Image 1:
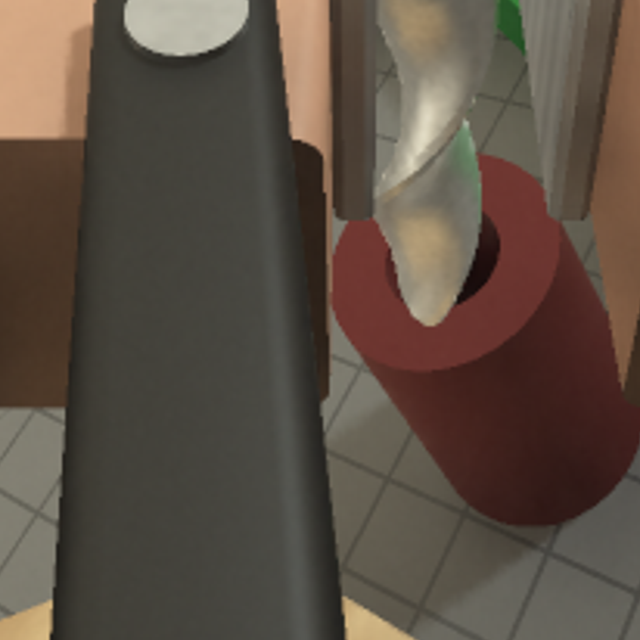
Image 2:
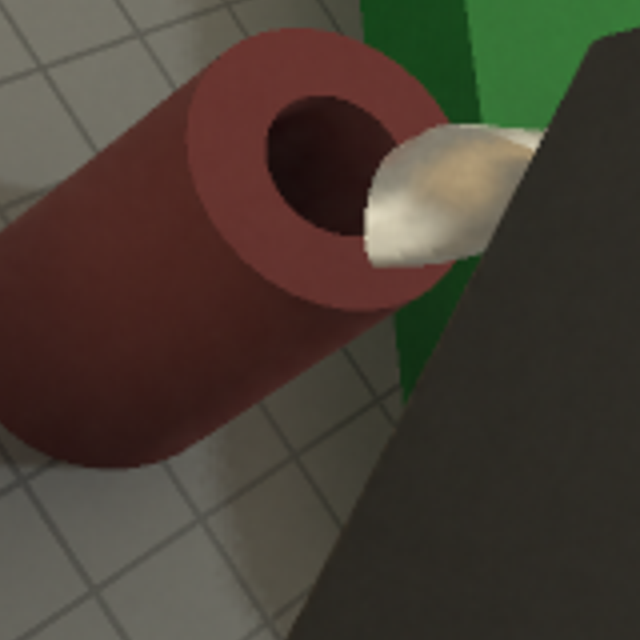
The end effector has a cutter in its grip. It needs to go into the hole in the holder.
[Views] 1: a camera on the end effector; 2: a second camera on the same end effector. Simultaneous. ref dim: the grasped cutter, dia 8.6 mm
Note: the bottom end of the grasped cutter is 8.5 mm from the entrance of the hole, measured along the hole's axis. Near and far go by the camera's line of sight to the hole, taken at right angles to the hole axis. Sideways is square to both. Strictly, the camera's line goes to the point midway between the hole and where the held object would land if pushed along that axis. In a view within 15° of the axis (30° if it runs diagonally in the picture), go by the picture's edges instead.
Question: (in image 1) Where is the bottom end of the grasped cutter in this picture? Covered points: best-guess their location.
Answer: (421, 279)
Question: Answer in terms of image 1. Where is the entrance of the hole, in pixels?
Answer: (441, 255)
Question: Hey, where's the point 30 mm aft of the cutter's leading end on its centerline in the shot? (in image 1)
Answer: (434, 10)
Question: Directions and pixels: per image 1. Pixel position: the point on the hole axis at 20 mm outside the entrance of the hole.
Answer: (358, 114)
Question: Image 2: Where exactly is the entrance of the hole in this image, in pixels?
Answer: (338, 164)
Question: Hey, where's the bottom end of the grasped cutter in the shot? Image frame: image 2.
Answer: (387, 207)
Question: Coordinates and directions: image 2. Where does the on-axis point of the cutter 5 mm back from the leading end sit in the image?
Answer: (456, 190)
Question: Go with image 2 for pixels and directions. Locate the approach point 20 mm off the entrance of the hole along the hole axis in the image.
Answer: (522, 30)
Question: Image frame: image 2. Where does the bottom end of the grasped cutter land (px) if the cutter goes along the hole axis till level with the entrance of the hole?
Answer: (309, 262)
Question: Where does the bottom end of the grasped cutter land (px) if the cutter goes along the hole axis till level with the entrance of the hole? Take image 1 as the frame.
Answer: (456, 335)
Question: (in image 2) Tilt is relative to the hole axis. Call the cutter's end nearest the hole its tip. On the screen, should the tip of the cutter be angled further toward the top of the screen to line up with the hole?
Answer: No
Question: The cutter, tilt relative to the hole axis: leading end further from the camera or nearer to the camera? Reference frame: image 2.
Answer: nearer
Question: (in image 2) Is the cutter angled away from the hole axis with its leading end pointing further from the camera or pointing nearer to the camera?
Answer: nearer
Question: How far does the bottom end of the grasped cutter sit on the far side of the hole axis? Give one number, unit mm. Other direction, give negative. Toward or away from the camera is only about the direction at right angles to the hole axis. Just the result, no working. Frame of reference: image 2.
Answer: -7
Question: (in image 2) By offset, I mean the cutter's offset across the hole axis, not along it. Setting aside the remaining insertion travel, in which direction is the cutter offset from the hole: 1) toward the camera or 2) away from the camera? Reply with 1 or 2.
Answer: 1
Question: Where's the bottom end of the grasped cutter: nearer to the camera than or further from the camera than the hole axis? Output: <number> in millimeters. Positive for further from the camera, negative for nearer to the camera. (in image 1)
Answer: -8
